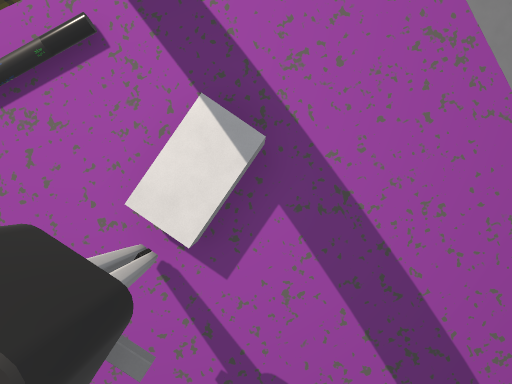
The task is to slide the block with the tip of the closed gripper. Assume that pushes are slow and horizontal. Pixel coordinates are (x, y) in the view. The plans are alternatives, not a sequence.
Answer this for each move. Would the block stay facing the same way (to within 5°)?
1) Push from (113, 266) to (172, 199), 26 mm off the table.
Yes.
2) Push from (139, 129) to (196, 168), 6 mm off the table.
Yes.
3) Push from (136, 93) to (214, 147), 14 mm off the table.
No.
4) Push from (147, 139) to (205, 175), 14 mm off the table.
Yes.
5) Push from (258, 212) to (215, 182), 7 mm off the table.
Yes.
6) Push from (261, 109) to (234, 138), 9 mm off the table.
Yes.
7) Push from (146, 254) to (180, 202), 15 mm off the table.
Yes.
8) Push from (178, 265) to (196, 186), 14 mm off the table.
Yes.
